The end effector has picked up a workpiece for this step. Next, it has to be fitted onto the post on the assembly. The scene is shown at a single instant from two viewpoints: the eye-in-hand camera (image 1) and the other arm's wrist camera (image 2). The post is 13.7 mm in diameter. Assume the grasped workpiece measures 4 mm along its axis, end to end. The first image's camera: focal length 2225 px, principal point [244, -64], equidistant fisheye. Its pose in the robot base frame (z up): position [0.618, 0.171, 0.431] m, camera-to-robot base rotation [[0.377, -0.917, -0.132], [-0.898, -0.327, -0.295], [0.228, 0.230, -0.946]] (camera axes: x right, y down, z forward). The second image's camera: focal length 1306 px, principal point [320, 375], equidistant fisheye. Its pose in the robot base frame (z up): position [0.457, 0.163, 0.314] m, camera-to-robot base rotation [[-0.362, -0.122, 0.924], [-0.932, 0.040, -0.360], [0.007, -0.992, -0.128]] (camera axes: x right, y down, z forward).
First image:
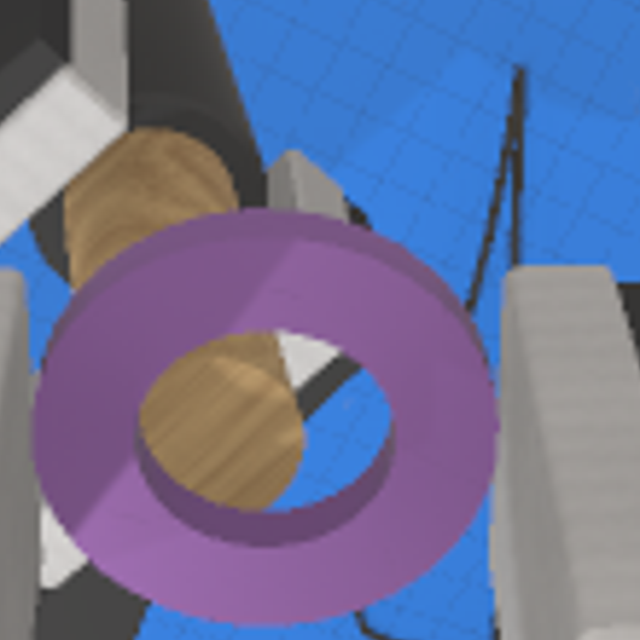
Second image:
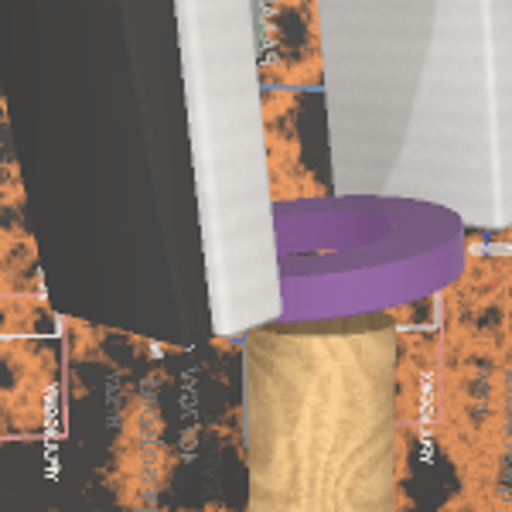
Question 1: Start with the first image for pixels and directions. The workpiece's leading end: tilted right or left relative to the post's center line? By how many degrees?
Right, 8 degrees
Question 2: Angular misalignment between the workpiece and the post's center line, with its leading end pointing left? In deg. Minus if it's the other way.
-8
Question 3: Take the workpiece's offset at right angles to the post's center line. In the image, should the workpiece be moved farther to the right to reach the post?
No
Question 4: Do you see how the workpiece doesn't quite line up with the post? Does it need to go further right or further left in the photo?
It needs to go further left.
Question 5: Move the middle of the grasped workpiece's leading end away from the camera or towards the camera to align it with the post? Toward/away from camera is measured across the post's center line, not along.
Away
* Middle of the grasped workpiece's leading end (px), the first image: [265, 407]
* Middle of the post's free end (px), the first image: [200, 446]
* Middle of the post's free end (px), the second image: [320, 319]
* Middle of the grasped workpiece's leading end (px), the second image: [314, 273]
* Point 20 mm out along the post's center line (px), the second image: [320, 100]
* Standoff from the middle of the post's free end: 3.2 mm
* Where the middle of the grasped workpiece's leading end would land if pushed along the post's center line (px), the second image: [314, 305]
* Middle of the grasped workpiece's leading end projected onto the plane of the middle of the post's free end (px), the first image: [258, 383]
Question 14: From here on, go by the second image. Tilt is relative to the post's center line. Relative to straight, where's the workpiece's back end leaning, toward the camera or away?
It's leaning toward the camera.
